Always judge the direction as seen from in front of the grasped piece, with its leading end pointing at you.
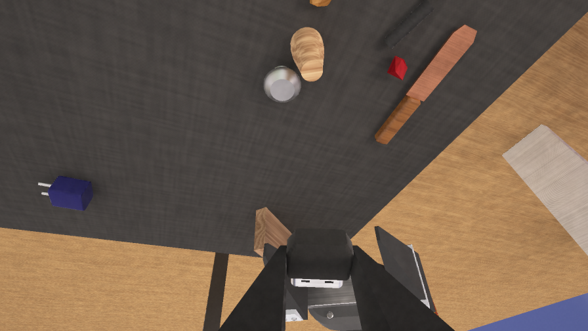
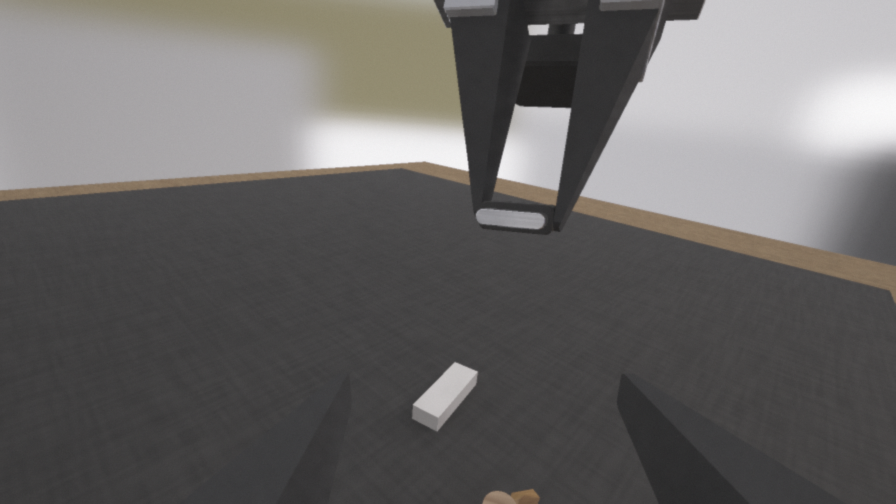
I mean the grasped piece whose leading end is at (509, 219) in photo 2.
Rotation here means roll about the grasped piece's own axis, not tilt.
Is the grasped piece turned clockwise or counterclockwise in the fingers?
Counterclockwise

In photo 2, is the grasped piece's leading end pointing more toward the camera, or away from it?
Toward

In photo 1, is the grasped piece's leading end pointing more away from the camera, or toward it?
Away
